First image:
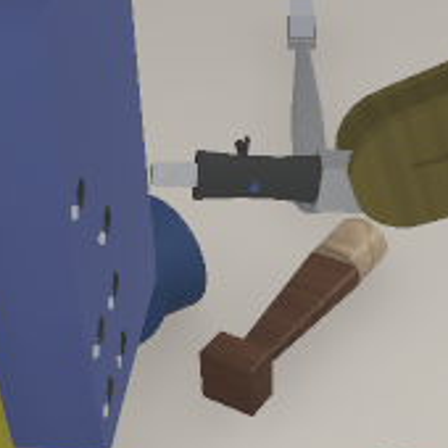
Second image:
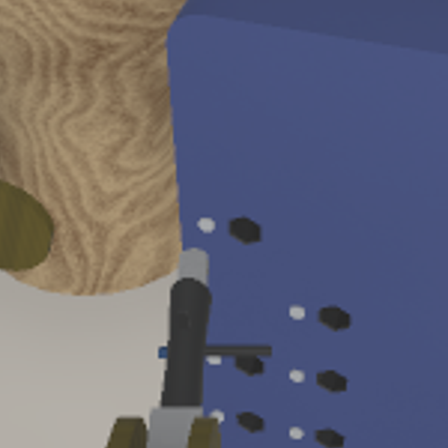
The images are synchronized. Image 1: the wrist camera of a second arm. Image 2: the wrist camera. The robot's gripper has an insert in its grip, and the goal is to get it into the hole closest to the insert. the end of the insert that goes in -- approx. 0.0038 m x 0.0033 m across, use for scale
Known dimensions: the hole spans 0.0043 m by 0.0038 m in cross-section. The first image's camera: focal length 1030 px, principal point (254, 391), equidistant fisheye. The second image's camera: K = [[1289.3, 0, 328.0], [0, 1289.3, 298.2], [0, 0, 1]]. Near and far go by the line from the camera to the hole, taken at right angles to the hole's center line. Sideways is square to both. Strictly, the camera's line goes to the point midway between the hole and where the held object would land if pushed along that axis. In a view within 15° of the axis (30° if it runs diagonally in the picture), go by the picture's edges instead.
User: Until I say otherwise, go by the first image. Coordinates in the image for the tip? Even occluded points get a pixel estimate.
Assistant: (151, 173)
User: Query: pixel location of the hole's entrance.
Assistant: (81, 193)
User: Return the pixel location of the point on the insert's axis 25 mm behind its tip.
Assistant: (334, 180)
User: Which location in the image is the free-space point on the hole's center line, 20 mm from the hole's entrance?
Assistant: (224, 195)
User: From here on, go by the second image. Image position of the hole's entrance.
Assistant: (245, 230)
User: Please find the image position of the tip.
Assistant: (194, 255)
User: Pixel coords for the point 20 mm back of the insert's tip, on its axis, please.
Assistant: (181, 405)
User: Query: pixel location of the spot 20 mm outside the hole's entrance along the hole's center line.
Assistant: (193, 345)
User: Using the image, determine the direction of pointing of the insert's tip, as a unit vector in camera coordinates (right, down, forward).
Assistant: [0.01, -0.81, 0.59]
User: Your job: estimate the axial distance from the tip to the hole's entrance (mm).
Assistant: 10.8 mm
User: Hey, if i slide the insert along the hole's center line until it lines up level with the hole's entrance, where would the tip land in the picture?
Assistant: (222, 196)
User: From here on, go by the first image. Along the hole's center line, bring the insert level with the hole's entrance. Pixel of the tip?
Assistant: (72, 173)
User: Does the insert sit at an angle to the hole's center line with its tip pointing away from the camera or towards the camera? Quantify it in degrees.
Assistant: Towards, 16.4 degrees
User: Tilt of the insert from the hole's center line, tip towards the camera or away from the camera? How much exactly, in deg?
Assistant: Towards, 16.4 degrees
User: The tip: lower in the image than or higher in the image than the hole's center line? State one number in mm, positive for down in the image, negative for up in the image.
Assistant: -2.7
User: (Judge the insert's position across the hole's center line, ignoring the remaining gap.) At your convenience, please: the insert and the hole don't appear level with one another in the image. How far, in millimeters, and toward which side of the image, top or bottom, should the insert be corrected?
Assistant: Toward the bottom, 2.7 mm
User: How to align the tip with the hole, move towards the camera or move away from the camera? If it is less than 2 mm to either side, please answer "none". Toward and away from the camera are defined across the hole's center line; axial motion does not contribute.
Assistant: Away
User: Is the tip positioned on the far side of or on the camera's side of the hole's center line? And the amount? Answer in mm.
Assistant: Camera's side, 4.8 mm
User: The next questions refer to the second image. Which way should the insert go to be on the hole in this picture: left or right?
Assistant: right
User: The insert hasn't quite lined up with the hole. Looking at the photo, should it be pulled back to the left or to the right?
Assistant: It should be pulled back to the right.
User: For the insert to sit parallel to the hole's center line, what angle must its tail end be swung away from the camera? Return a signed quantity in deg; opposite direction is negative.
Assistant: -4.0
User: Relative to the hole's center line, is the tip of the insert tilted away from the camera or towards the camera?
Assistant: Towards
